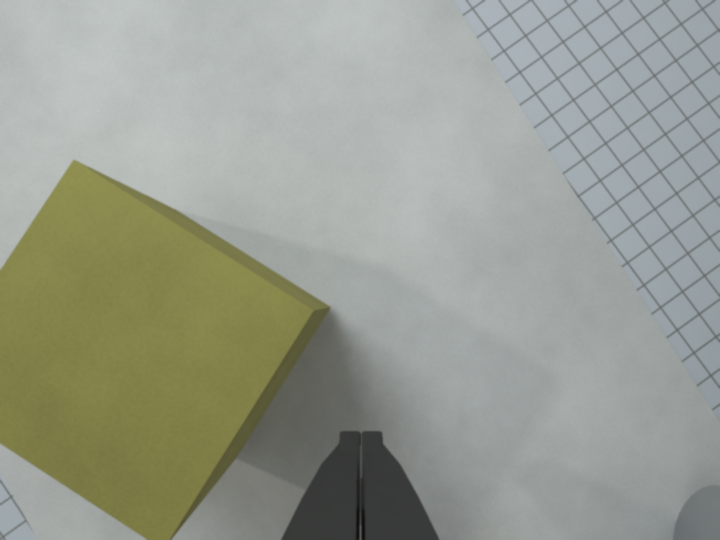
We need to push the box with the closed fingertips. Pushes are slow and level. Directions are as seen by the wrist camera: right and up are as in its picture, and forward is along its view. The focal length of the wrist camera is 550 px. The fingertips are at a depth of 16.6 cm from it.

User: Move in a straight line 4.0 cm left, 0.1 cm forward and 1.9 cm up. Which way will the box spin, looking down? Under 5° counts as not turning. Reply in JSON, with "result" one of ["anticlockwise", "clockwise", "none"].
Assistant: {"result": "none"}

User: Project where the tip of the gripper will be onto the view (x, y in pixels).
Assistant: [230, 381]

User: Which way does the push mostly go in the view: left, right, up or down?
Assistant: left
